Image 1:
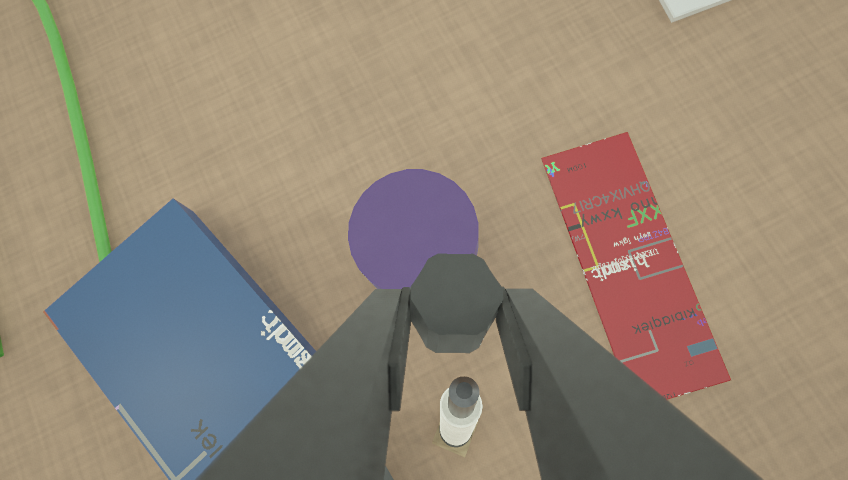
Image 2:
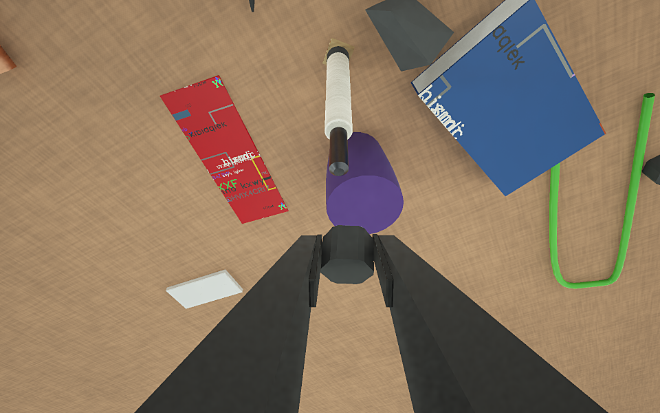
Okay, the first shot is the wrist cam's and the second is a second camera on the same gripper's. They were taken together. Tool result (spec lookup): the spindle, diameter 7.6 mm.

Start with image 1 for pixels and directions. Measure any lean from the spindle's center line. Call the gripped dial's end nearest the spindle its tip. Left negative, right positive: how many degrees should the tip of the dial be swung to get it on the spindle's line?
3°
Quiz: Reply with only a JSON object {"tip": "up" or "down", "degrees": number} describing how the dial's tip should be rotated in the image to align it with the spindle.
{"tip": "up", "degrees": 2}
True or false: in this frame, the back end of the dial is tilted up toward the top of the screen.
True
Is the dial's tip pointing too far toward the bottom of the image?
Yes
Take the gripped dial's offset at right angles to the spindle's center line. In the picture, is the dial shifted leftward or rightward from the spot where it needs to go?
It's shifted leftward.
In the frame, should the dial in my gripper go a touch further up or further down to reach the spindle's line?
down
